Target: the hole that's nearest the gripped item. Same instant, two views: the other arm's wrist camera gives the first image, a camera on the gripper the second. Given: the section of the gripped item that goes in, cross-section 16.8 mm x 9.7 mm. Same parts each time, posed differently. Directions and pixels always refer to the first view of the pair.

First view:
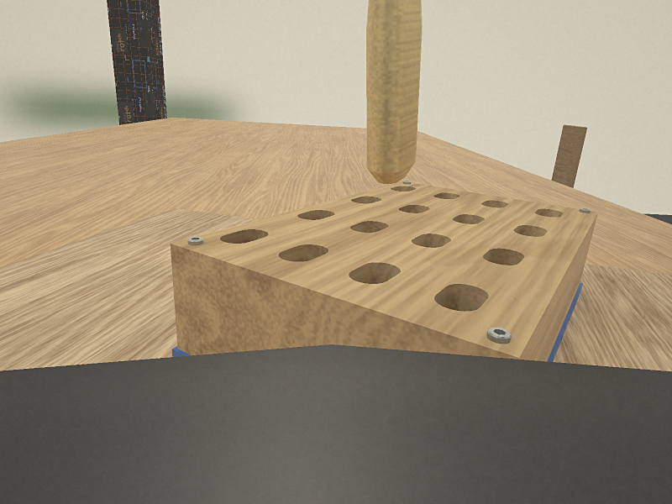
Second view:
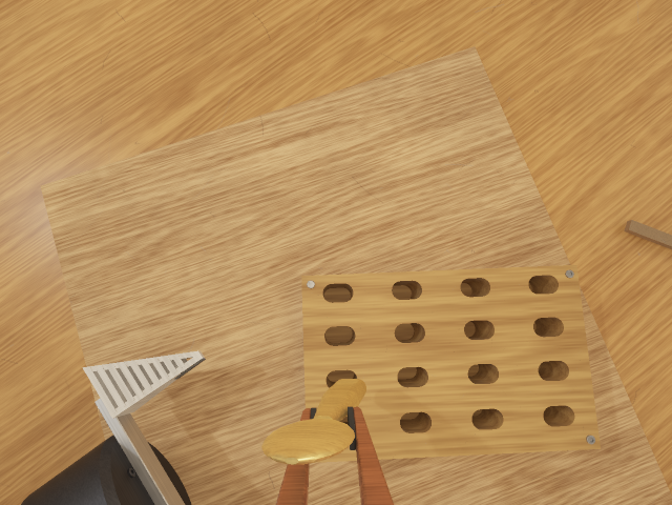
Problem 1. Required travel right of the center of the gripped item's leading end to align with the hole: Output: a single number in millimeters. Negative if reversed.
-2
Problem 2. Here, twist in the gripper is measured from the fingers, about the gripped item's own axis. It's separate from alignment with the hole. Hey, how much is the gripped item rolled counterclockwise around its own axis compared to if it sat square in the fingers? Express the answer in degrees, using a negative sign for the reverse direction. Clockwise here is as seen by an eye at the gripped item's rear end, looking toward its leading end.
0
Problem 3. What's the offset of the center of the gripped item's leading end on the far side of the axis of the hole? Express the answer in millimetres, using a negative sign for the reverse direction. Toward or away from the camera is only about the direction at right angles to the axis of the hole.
+4
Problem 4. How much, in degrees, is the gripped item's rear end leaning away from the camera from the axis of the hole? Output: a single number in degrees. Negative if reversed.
-10
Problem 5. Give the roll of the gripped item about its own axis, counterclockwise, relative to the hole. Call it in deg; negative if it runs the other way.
-1

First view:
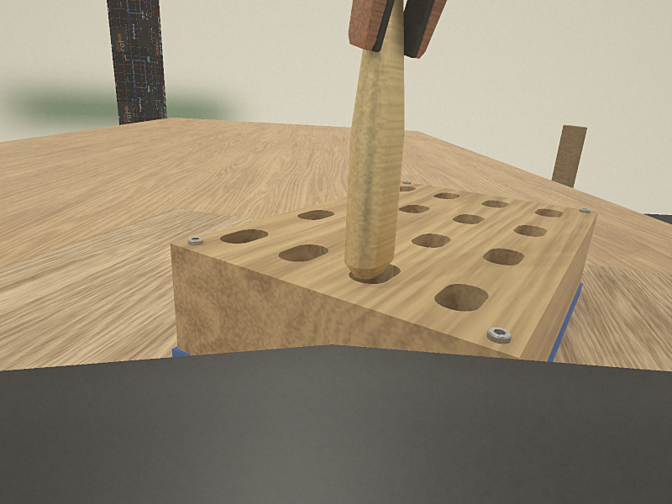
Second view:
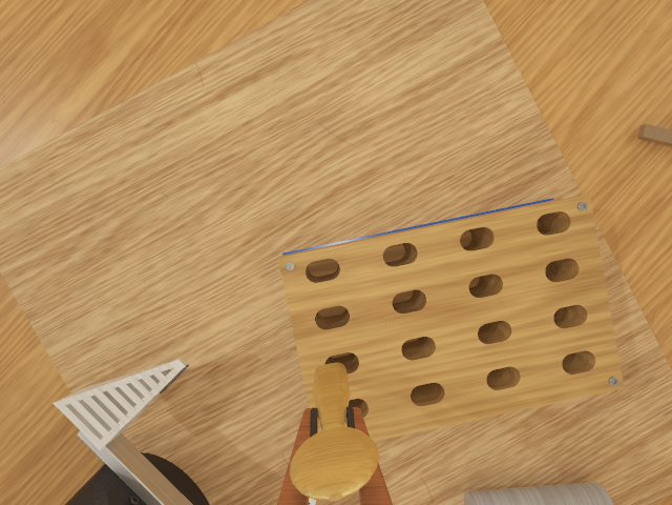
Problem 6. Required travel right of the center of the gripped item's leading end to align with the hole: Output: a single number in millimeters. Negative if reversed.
+2
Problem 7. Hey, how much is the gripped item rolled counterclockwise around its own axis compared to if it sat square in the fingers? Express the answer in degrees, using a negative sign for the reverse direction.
+9
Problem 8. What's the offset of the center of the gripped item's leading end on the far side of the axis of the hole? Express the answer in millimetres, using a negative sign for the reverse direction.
-7
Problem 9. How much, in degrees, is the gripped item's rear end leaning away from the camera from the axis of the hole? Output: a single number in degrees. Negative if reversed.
+1
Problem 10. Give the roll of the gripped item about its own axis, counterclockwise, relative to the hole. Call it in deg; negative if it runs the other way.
-1
